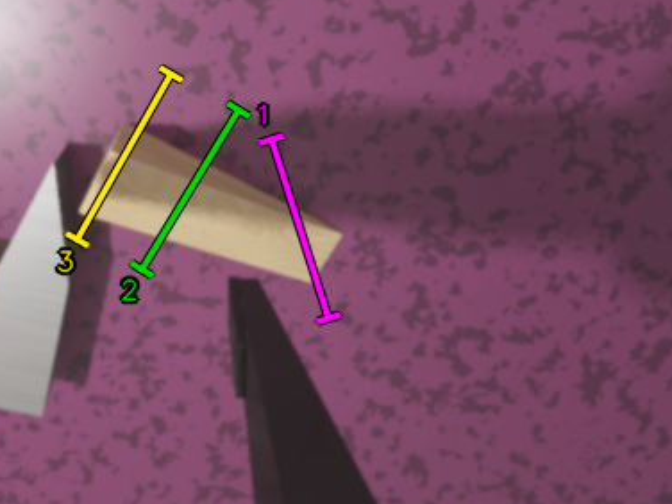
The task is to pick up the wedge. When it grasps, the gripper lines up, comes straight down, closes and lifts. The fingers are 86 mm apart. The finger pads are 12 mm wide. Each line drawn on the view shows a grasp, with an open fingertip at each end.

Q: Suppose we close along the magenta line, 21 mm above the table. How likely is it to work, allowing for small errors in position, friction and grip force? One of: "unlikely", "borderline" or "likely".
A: unlikely
